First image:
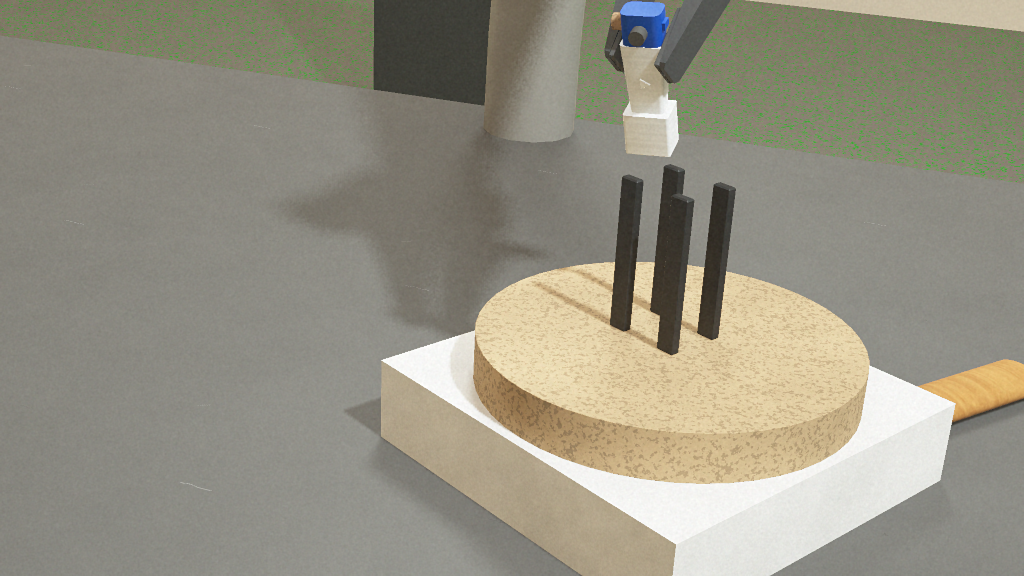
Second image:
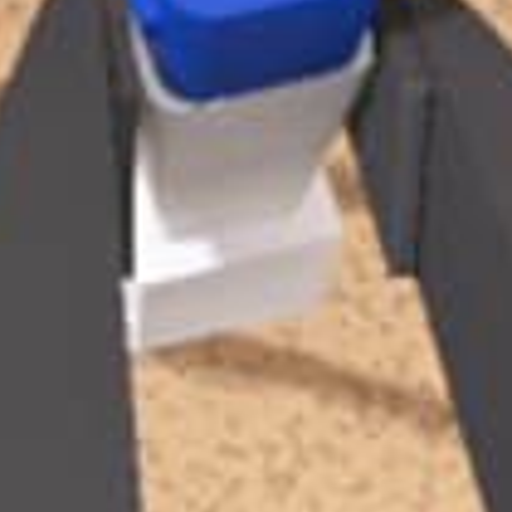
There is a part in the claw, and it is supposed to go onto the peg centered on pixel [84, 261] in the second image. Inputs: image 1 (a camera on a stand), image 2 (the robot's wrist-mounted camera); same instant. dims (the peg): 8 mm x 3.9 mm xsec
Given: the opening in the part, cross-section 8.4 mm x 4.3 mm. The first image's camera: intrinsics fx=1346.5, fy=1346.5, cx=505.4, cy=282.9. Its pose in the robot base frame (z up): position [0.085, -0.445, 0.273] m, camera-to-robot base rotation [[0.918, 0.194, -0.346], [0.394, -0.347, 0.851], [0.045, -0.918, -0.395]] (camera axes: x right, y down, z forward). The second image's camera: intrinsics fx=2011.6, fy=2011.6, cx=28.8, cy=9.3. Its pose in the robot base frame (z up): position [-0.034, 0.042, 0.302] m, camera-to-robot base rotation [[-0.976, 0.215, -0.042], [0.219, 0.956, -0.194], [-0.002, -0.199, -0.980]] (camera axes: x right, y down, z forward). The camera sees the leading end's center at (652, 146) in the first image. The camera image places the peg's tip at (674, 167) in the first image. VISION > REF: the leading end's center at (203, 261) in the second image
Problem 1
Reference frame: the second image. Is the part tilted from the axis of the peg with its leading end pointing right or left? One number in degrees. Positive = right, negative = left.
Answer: +0.3
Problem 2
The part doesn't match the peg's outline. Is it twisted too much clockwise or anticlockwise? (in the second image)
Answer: anticlockwise
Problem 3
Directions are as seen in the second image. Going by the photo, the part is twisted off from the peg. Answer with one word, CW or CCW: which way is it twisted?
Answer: CCW
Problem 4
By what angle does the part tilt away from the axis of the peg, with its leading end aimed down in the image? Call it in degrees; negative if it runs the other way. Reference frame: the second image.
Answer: +17.3
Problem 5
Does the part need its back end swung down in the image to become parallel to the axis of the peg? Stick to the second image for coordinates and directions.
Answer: Yes
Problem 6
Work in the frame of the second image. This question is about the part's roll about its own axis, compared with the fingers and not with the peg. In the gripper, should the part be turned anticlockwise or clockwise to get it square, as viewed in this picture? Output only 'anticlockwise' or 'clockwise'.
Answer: clockwise
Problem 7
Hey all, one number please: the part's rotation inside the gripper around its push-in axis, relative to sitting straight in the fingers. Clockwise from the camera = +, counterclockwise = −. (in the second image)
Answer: -14.3°
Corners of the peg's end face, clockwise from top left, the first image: (665, 165), (670, 163), (683, 168), (678, 170)
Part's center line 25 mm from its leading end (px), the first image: (648, 89)
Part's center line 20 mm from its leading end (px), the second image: (220, 169)
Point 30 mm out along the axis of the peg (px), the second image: (93, 231)
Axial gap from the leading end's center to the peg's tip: 6 mm
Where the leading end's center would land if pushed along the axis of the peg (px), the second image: (198, 266)
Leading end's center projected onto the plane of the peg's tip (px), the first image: (651, 160)
